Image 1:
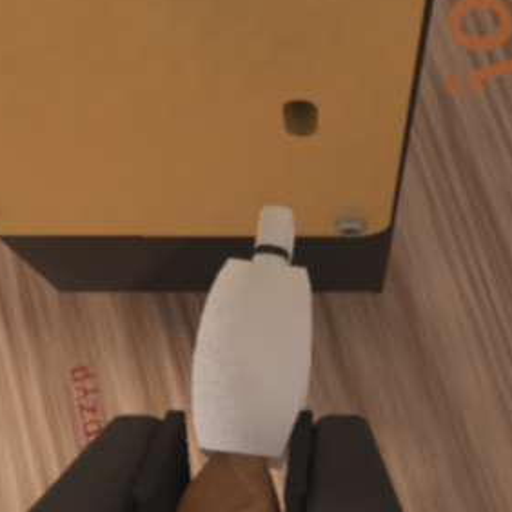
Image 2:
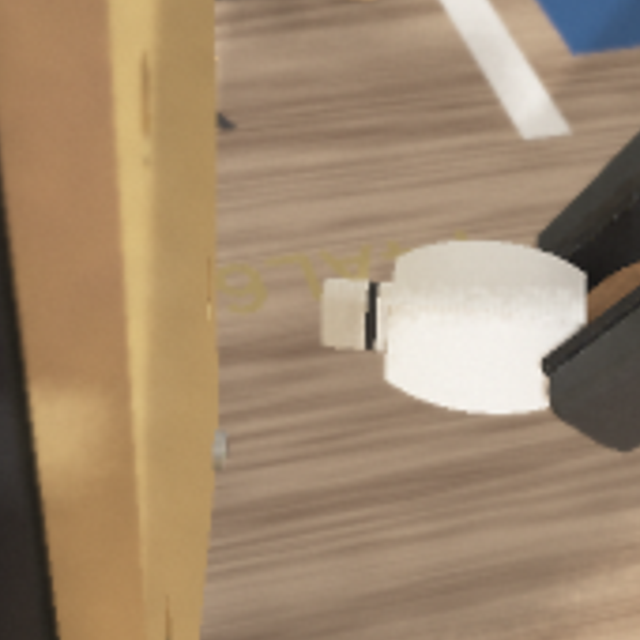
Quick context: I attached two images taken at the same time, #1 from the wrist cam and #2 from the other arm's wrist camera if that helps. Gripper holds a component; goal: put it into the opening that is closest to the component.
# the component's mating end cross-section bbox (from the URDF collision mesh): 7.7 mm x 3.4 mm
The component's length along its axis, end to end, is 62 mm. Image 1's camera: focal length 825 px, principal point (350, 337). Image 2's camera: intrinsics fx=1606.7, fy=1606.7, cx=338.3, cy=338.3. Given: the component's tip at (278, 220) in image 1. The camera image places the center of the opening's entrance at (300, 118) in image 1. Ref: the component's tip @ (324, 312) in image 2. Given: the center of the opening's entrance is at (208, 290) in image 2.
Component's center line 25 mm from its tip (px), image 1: (242, 462)
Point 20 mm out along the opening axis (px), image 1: (297, 300)
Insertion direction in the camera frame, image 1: [0.00, -0.97, 0.24]
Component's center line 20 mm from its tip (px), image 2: (530, 331)
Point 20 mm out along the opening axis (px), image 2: (412, 300)
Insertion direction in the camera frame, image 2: [-1.00, -0.05, -0.02]
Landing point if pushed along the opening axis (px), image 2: (206, 306)
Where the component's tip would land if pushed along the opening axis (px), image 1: (280, 119)
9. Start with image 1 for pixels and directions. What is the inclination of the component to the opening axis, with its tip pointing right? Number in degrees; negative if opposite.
7
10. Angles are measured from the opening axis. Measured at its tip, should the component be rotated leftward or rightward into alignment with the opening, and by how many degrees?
Leftward, 7°
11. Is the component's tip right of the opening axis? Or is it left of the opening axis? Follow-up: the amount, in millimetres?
Left, 2 mm
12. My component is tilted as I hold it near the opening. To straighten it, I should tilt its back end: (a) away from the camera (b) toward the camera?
a
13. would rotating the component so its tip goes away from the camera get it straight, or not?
no
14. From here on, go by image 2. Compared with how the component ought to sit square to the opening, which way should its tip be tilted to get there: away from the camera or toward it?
Toward it
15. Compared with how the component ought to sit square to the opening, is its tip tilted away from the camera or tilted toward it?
Away from the camera
